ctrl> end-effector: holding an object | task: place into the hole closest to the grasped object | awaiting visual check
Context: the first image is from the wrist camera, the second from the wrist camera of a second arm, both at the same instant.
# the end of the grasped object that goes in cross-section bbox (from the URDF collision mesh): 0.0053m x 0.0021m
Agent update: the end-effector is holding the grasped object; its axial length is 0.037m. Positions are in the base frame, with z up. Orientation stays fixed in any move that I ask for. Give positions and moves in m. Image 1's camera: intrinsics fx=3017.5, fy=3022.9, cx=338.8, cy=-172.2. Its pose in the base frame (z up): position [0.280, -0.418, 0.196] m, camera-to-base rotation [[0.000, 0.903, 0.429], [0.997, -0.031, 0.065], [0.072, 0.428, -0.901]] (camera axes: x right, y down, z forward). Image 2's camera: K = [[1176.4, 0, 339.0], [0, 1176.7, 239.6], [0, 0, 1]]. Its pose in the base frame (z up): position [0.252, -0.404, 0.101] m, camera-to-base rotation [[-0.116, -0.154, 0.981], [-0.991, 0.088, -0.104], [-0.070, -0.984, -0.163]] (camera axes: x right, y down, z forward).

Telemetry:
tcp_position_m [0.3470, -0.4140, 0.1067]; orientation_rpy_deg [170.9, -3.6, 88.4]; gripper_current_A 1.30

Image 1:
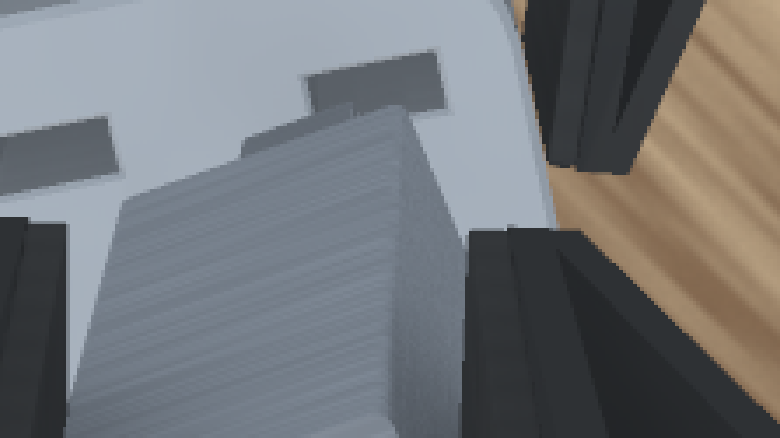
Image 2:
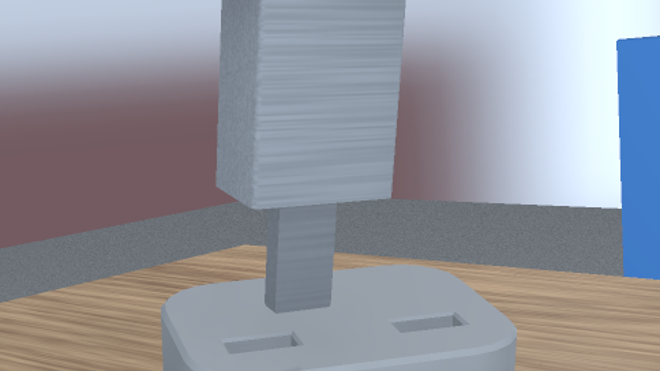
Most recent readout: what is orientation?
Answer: [170.9, -3.6, 88.4]

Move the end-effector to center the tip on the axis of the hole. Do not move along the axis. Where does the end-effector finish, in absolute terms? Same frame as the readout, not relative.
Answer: [0.3459, -0.4108, 0.1067]

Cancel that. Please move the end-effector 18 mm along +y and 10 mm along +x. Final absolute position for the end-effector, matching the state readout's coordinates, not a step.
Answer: [0.3570, -0.3960, 0.1067]
